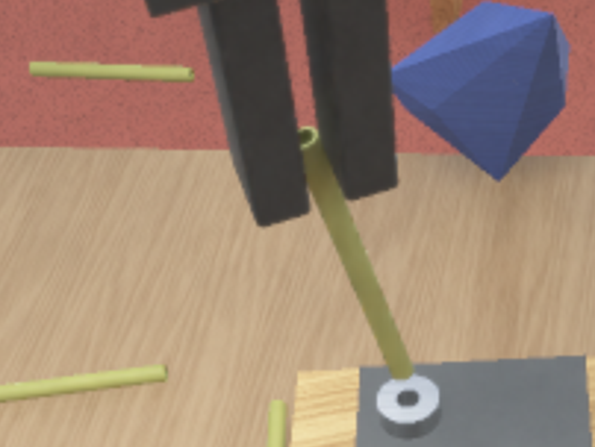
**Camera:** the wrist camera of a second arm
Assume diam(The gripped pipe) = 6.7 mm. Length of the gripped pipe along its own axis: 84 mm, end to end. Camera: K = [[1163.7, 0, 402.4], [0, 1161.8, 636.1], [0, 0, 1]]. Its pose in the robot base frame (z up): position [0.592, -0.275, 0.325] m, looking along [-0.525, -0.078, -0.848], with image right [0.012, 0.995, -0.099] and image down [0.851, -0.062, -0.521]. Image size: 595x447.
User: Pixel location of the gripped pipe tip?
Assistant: [402, 371]
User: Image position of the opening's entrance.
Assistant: [408, 398]
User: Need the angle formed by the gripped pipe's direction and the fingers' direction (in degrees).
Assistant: 13°
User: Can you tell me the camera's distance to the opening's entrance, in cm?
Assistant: 34.6 cm
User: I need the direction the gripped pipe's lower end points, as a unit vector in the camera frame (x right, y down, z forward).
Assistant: [0.26, 0.42, 0.87]
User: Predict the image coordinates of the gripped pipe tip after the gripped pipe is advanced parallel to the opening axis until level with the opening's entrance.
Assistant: [406, 400]
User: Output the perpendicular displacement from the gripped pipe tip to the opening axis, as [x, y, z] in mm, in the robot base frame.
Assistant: [-0.6, 0.5, 0.0]
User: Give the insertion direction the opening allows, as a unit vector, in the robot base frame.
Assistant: [0.00, 0.00, -1.00]
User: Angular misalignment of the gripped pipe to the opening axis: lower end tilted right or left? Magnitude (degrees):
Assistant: Right, 10°
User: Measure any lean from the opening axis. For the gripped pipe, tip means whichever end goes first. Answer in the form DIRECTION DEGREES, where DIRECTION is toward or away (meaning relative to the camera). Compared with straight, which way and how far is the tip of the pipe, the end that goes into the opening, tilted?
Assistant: away 5
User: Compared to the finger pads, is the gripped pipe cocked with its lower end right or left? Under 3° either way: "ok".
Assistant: Right
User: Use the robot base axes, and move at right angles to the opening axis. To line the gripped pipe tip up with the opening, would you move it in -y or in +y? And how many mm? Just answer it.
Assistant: 0 mm
